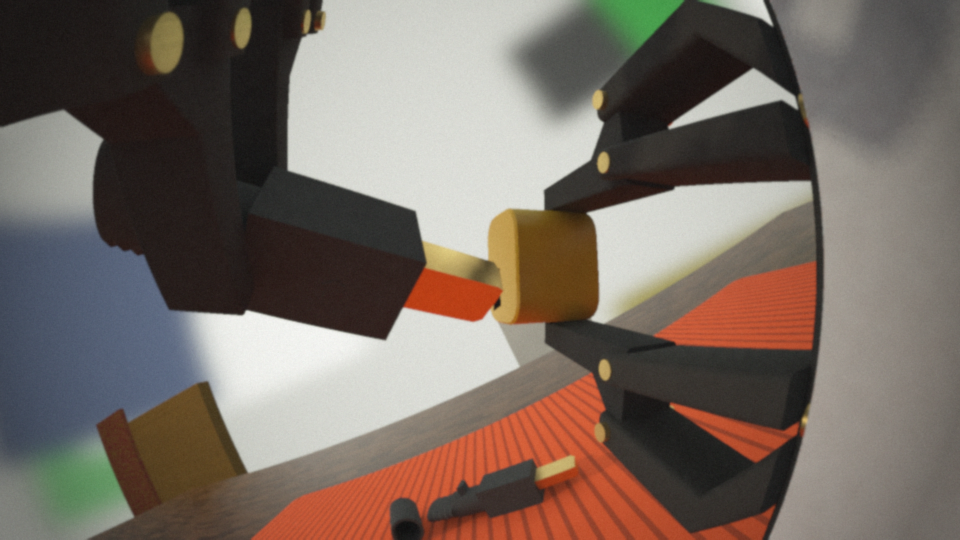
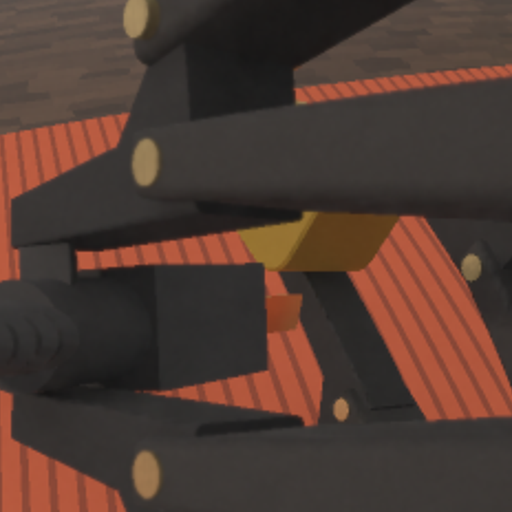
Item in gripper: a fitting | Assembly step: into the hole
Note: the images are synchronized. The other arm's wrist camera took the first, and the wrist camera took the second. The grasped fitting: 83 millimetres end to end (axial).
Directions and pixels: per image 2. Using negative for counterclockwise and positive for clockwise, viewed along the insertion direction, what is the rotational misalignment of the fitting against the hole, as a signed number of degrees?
+43°
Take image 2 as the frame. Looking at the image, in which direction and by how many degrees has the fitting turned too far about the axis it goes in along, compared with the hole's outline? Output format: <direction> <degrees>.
clockwise 43
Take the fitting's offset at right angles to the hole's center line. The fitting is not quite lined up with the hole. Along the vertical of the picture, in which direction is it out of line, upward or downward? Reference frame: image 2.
Downward
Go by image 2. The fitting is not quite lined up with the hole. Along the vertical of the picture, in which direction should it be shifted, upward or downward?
Upward
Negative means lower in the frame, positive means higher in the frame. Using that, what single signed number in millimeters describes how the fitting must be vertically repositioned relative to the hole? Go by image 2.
+23.4 mm
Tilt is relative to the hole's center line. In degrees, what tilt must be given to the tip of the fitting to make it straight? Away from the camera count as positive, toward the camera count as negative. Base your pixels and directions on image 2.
-20°
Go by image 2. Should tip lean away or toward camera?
toward
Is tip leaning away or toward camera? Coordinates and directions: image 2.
away
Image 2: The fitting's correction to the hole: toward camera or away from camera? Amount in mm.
Away from camera, 21.4 mm.
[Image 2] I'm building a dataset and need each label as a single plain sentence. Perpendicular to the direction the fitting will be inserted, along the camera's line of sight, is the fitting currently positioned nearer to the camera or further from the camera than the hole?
It is positioned nearer to the camera.
